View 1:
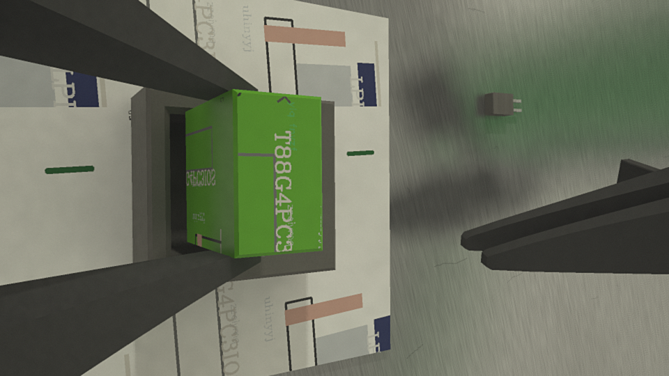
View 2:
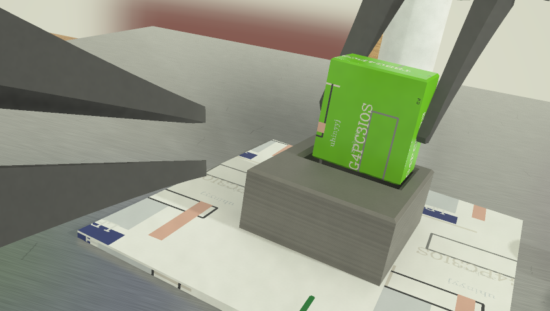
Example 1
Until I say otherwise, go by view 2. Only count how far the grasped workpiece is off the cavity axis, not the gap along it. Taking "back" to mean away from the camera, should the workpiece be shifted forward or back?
back
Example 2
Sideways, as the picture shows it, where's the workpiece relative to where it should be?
Too far right
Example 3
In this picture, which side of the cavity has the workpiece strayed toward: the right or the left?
It has strayed toward the right.
